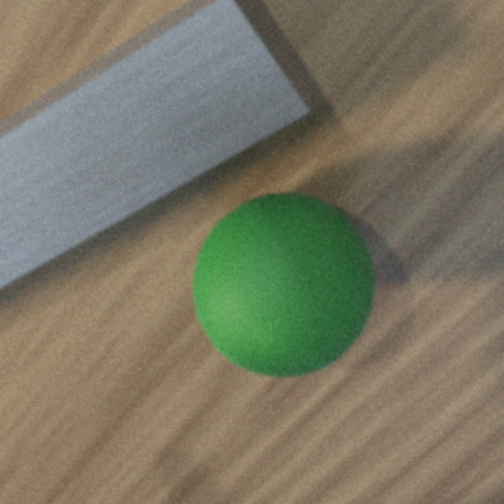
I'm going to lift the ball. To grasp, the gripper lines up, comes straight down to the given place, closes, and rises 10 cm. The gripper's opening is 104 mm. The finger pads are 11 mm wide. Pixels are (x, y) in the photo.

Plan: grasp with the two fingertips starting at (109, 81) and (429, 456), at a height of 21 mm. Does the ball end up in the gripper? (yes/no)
yes
